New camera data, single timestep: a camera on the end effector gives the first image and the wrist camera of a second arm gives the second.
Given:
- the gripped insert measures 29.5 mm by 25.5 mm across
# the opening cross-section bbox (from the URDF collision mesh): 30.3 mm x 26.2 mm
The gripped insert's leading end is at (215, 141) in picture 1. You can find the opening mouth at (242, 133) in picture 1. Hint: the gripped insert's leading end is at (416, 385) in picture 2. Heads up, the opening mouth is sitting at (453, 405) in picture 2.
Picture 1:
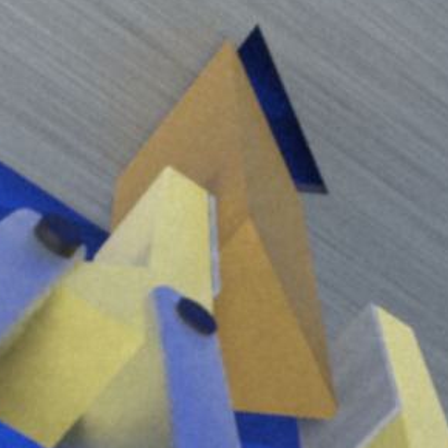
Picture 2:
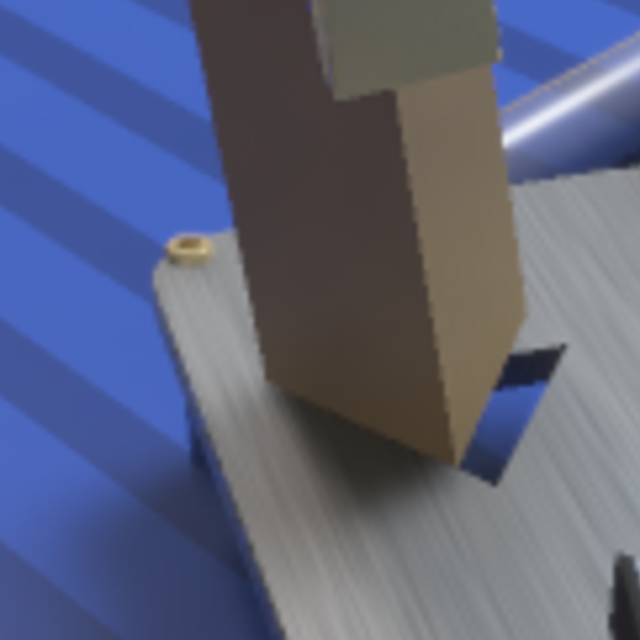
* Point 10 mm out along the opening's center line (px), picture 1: (247, 154)
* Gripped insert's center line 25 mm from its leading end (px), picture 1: (219, 213)
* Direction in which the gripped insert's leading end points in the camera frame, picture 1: [0.03, -0.50, 0.87]
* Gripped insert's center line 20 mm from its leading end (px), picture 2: (388, 221)
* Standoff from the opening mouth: 1.4 mm
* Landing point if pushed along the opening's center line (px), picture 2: (417, 396)
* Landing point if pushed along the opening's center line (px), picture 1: (214, 139)
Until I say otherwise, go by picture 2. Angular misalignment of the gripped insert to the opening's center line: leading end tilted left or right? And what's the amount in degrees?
5 degrees right
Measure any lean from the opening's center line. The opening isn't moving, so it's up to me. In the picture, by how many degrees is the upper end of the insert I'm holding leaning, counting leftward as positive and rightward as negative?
5°
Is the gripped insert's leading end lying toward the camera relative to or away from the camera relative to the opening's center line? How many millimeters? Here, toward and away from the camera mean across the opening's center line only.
2.3 mm away
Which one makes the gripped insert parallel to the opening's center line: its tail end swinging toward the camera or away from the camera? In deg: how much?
3 degrees away
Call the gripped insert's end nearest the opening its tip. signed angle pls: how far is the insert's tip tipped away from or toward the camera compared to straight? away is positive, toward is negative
+3°
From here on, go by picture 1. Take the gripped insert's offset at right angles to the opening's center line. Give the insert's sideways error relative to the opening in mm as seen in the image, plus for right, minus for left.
-4.4 mm
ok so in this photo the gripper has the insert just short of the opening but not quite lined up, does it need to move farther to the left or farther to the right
farther to the right
